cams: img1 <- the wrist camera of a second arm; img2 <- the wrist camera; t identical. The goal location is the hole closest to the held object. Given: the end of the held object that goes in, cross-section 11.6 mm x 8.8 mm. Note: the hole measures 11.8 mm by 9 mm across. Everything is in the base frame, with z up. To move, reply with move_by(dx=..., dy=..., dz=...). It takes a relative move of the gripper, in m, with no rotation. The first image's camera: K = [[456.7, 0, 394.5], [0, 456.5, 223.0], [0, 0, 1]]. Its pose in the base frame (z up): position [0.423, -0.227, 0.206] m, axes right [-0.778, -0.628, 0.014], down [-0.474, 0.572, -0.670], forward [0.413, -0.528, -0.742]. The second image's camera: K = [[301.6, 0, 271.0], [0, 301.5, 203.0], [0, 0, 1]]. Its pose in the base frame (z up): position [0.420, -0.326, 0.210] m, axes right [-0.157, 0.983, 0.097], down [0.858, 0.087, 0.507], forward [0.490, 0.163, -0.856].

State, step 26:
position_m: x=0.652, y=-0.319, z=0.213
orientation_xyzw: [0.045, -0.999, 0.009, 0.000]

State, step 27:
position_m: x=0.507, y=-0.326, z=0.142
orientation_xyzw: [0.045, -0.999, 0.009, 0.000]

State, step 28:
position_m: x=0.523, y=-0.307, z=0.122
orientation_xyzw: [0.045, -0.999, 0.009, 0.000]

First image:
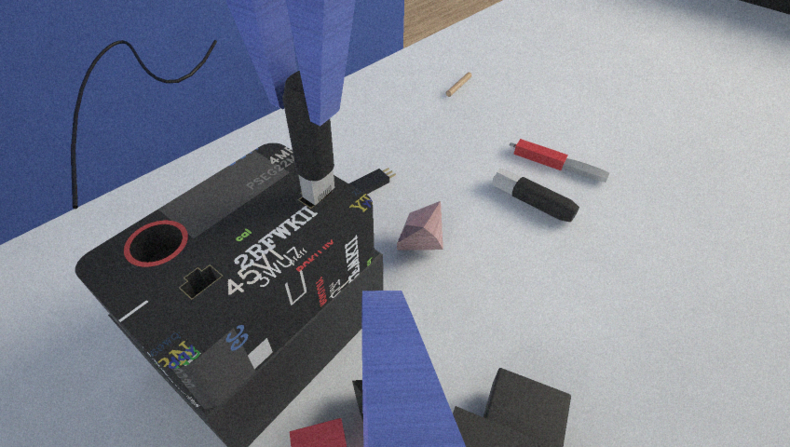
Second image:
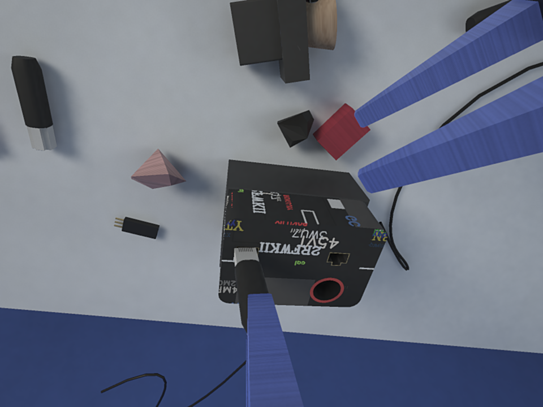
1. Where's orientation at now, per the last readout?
[0.045, -0.999, 0.009, 0.000]
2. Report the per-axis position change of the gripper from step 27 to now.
x=0.016, y=0.019, z=-0.020
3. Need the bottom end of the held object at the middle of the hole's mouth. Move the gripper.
move_by(dx=0.000, dy=0.001, dz=-0.001)
